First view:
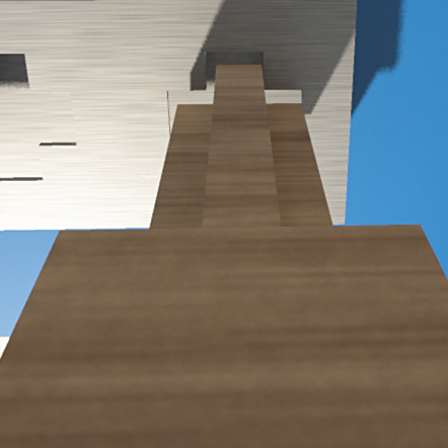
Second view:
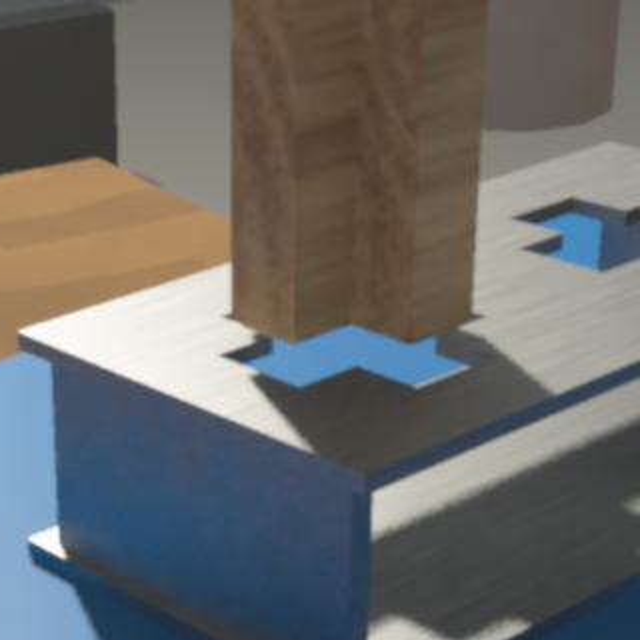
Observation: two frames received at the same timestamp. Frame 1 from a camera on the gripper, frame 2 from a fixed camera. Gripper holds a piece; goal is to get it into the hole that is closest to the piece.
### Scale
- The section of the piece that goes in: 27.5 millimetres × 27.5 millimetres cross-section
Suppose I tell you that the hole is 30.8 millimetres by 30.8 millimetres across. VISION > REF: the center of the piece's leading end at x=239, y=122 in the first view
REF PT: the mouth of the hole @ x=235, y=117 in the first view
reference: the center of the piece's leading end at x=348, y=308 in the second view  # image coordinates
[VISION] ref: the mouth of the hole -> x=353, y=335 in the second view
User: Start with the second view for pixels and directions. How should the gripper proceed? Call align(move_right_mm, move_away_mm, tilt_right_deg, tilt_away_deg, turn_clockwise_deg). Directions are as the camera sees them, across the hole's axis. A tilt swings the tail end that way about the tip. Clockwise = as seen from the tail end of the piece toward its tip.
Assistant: align(0.7, 0.7, 0, 0, 0)
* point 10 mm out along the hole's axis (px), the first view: x=235, y=132
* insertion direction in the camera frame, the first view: [-0.04, -0.43, 0.90]
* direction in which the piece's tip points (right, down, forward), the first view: [-0.04, -0.43, 0.90]
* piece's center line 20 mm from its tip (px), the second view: x=353, y=137
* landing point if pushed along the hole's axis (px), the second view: x=348, y=337
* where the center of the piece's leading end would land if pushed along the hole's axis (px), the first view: x=239, y=117
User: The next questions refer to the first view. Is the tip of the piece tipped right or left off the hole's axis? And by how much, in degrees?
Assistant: 0.0°
